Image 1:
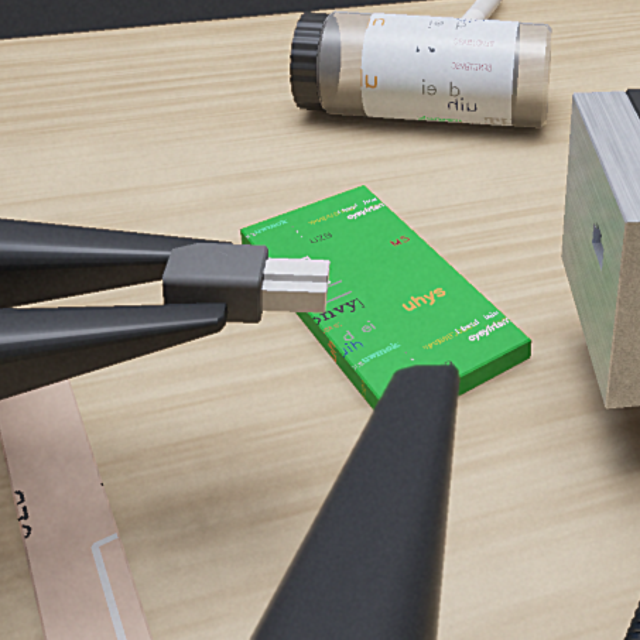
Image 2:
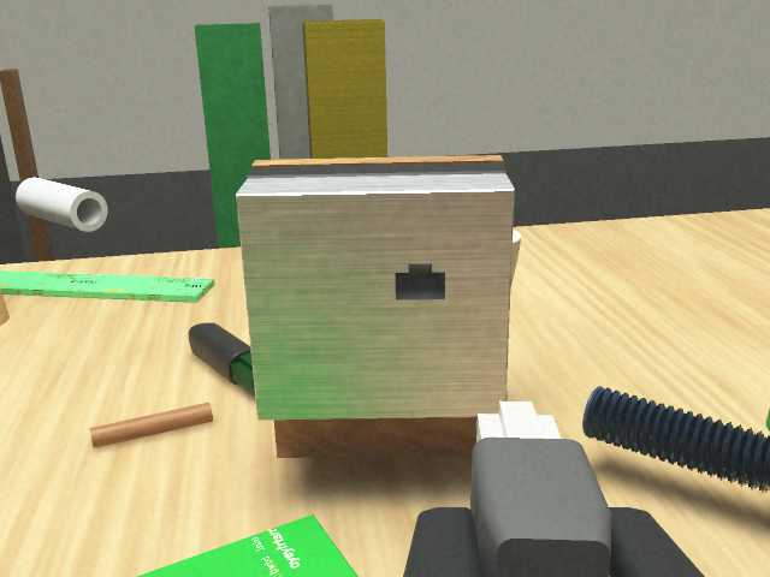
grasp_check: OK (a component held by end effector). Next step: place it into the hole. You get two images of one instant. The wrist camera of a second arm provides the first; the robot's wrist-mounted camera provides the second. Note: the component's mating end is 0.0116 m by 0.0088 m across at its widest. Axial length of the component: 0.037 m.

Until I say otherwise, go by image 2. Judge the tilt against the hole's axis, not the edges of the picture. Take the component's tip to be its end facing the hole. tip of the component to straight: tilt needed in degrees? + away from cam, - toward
-6.2°
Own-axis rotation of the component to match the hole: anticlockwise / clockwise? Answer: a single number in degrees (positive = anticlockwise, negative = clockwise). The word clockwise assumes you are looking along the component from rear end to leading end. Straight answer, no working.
1.3
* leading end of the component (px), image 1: [327, 286]
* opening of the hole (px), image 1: [597, 246]
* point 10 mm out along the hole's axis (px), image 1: [561, 248]
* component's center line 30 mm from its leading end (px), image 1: [199, 281]
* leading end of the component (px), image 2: [513, 433]
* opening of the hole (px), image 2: [420, 286]
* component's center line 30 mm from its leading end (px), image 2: [542, 546]
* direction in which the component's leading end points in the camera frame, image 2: [0.05, -0.27, 0.96]
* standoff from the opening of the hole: 71 mm
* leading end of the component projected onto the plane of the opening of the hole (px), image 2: [471, 274]
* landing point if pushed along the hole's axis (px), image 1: [609, 267]
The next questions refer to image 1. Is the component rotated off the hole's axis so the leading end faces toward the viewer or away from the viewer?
away
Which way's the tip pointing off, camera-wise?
Away from the camera.
